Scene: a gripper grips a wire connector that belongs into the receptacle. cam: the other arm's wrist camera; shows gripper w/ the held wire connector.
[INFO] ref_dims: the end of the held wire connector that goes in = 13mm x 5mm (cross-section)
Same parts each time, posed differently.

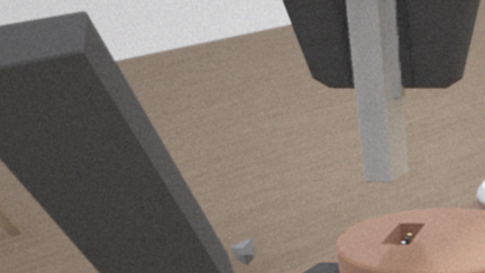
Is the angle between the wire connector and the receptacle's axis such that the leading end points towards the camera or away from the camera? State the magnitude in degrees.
Towards, 2 degrees
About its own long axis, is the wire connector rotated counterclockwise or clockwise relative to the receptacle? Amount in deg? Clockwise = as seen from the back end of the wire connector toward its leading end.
Counterclockwise, 2 degrees
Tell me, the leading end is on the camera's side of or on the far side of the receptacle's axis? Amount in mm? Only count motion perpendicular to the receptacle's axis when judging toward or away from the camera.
Far side, 0.7 mm
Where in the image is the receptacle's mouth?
(404, 233)
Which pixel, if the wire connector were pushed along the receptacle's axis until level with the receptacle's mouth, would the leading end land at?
(393, 232)

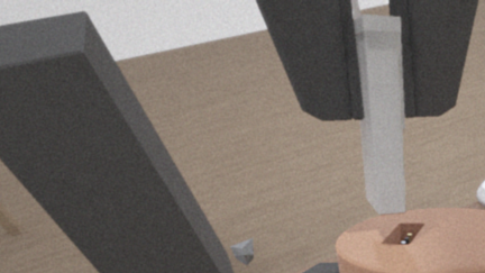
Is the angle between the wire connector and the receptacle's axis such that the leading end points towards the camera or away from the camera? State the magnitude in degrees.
Towards, 1 degree
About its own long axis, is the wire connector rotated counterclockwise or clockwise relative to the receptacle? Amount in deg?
Counterclockwise, 29 degrees
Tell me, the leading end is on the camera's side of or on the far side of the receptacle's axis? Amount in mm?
Camera's side, 2.5 mm
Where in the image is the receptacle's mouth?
(404, 233)
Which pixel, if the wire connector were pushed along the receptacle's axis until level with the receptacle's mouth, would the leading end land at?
(388, 238)

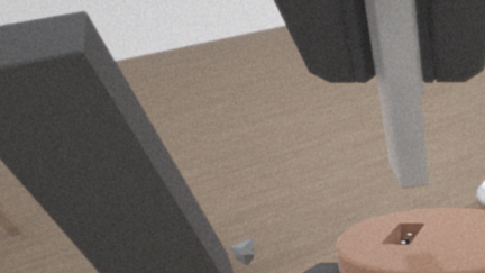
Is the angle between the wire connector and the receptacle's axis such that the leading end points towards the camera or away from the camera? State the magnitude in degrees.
Away, 10 degrees
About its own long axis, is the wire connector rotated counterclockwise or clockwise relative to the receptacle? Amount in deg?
Counterclockwise, 25 degrees
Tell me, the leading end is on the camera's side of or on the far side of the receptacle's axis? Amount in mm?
Camera's side, 3.5 mm
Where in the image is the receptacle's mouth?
(404, 233)
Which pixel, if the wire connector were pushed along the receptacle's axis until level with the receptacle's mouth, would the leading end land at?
(413, 238)

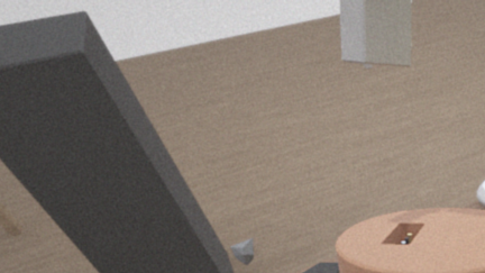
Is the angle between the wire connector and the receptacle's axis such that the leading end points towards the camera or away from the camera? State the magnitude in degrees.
Away, 1 degree
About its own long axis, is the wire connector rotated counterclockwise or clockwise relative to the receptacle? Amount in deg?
Clockwise, 21 degrees
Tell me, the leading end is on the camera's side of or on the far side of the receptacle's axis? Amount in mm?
Far side, 2.6 mm
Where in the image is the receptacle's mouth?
(404, 233)
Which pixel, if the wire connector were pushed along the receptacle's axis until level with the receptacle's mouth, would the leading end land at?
(394, 229)

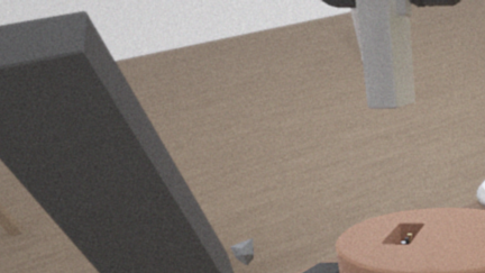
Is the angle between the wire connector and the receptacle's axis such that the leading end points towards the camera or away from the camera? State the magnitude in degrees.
0 degrees
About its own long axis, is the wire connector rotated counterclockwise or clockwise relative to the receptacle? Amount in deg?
0 degrees
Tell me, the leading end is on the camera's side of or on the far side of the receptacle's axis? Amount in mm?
0.0 mm
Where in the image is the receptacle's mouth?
(404, 233)
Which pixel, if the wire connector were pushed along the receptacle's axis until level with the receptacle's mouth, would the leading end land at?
(404, 233)

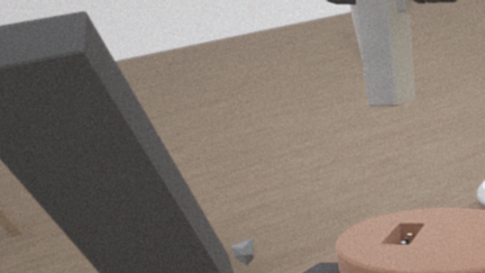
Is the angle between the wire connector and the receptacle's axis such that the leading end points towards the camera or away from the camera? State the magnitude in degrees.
0 degrees
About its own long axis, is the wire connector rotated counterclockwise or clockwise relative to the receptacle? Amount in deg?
0 degrees
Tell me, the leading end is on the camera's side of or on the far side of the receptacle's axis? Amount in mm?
Camera's side, 0.2 mm
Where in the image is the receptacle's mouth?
(404, 233)
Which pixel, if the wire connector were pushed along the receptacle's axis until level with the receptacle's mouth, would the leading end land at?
(404, 233)

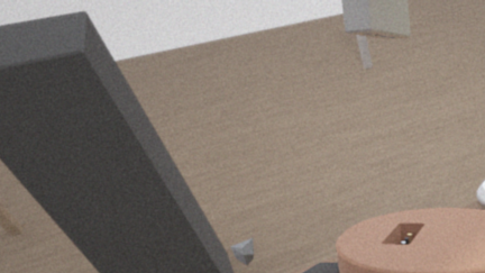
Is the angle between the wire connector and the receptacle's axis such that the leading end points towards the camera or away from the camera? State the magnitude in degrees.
Towards, 2 degrees
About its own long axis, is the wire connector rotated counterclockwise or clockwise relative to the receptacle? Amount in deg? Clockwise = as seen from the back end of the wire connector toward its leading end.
Clockwise, 14 degrees
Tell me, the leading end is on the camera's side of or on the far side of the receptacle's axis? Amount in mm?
Far side, 1.7 mm
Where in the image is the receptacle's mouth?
(404, 233)
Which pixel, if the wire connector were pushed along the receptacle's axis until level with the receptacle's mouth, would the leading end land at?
(398, 230)

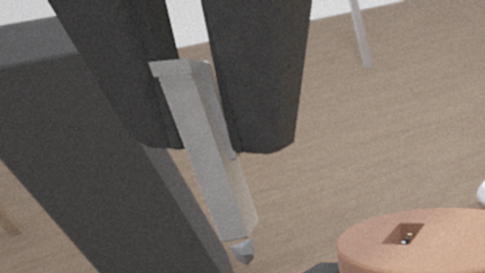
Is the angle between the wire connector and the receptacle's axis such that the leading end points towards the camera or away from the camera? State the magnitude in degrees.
Towards, 2 degrees
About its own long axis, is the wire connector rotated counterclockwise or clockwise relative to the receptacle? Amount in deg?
Counterclockwise, 22 degrees
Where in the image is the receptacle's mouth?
(404, 233)
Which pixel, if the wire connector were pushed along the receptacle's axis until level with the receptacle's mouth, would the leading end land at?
(242, 234)
